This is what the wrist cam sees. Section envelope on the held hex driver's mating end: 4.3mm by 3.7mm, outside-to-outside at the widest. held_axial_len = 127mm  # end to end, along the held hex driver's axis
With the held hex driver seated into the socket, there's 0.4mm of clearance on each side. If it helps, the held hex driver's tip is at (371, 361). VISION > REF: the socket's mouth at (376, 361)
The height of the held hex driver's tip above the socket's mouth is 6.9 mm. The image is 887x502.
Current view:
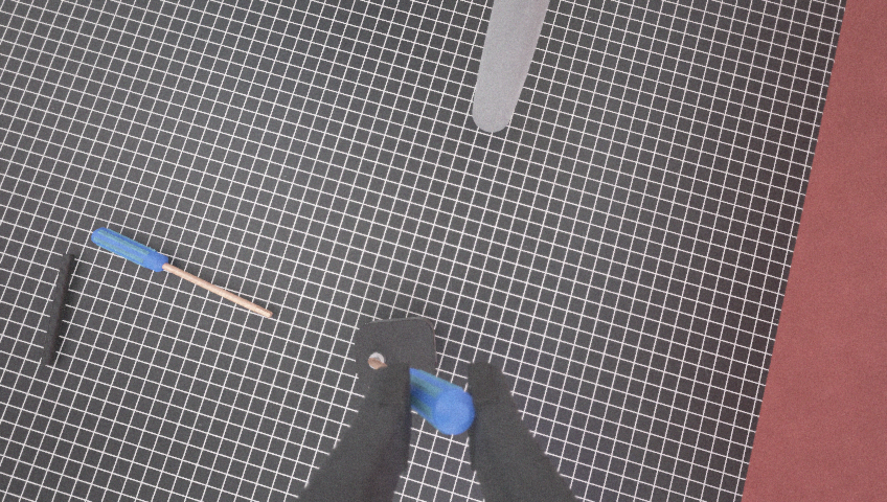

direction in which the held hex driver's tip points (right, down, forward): [-0.34, 0.15, 0.93]
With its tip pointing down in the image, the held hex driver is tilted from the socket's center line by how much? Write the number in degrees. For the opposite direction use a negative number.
4
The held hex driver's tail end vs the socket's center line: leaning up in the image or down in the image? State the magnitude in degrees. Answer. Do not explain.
4 deg up
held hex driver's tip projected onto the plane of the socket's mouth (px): (373, 359)
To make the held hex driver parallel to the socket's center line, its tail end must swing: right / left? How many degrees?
20 deg left
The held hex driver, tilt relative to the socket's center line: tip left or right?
left
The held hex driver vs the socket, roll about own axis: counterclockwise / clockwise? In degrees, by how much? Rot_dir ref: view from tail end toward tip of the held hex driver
Can't tell exactly from this view: somewhere between 14 deg clockwise and 18 deg counterclockwise. I'd look again from closer, or from another side.
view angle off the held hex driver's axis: 12 deg
